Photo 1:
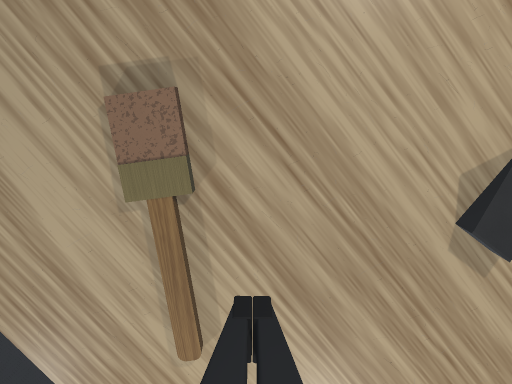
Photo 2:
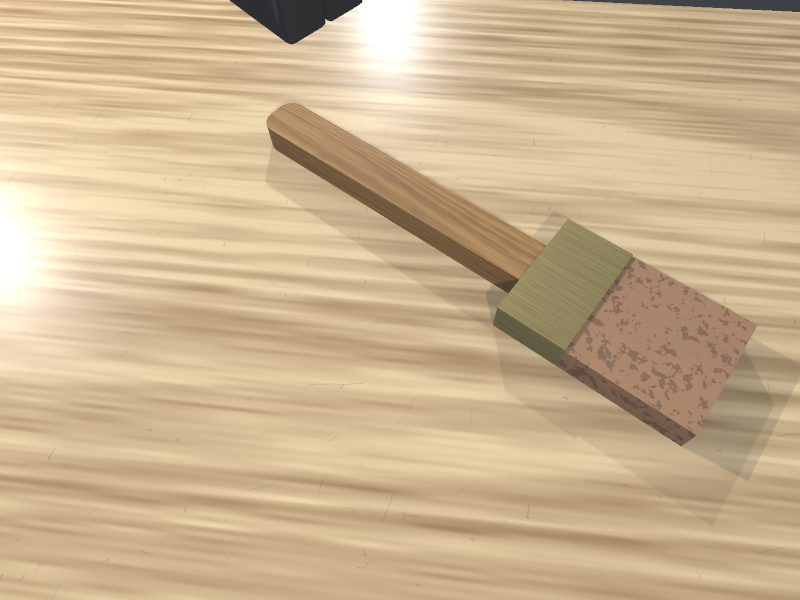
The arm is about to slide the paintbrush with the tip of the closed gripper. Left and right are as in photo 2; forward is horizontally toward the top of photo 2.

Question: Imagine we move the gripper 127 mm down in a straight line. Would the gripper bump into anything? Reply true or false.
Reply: false
